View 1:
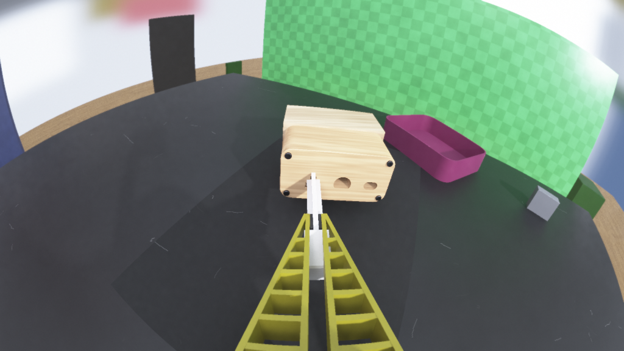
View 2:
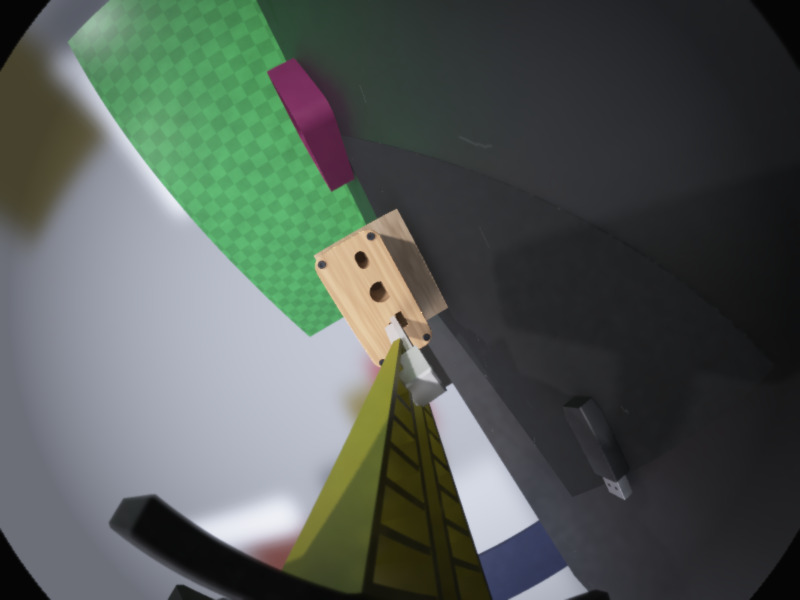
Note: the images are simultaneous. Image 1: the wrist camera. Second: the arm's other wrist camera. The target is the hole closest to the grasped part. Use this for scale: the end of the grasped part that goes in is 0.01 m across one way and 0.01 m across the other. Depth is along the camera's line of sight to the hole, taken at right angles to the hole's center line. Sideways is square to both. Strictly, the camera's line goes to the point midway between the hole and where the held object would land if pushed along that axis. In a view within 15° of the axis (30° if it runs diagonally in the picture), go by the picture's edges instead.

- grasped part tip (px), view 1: (313, 177)
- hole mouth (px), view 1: (312, 182)
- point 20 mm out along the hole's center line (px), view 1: (313, 199)
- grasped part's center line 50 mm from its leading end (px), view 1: (315, 226)
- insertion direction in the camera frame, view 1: [-0.02, -0.58, 0.81]
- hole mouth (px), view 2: (397, 322)
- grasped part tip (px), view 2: (391, 325)
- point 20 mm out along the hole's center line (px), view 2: (403, 331)
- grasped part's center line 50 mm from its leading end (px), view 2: (407, 356)
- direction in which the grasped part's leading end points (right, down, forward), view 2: [-0.18, -0.22, 0.96]
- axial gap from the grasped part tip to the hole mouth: 0.2 mm
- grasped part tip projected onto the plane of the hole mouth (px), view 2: (391, 325)
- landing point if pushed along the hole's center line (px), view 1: (313, 177)
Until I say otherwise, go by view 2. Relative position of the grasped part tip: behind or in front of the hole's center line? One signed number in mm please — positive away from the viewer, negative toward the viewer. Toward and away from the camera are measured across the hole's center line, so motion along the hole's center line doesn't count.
+0.1
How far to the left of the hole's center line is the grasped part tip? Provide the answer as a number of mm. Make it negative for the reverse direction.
+4.5
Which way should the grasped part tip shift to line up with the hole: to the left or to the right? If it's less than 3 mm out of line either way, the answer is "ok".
right
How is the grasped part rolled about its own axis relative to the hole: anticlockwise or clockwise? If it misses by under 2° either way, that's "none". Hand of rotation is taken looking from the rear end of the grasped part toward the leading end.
anticlockwise
